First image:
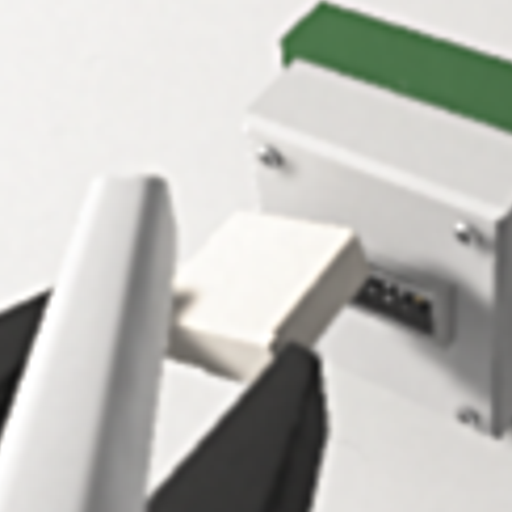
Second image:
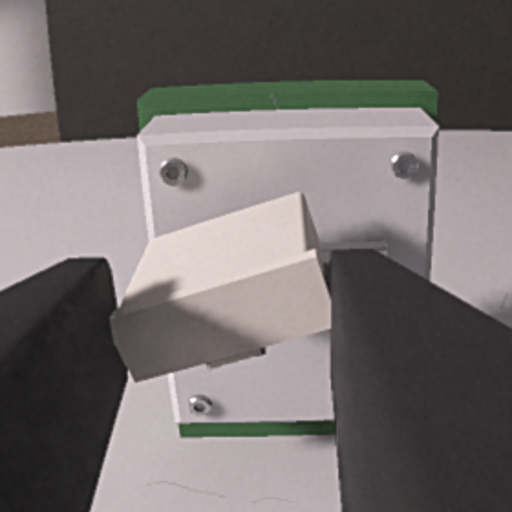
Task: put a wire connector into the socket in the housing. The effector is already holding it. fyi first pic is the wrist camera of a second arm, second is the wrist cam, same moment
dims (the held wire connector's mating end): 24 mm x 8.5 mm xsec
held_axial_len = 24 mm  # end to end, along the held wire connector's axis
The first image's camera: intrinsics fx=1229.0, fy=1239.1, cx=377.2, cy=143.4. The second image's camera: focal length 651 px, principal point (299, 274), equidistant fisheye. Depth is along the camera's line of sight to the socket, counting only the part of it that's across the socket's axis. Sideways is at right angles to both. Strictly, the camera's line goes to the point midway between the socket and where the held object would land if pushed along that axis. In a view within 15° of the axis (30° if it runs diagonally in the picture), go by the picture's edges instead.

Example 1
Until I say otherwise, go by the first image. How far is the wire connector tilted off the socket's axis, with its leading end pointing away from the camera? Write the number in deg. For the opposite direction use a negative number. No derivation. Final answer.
0
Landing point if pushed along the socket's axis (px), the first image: (314, 228)
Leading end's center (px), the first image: (303, 240)
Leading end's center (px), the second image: (233, 240)
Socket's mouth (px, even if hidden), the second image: (296, 289)
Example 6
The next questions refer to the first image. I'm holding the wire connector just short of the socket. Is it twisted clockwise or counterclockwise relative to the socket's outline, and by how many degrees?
Counterclockwise, 16 degrees.
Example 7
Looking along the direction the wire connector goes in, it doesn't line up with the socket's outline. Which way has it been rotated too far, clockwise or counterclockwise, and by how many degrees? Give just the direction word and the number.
counterclockwise 16
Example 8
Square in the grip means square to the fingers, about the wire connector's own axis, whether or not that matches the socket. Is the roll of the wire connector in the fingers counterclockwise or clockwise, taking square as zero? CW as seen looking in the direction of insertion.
Counterclockwise
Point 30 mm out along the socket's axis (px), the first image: (256, 431)
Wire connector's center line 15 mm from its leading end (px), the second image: (225, 286)
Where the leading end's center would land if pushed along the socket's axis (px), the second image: (234, 233)
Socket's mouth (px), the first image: (366, 291)
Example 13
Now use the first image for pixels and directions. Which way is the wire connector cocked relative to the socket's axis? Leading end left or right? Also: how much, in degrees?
0°
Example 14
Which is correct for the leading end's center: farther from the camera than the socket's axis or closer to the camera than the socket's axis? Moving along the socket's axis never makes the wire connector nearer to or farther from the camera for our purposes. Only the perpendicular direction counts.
Closer
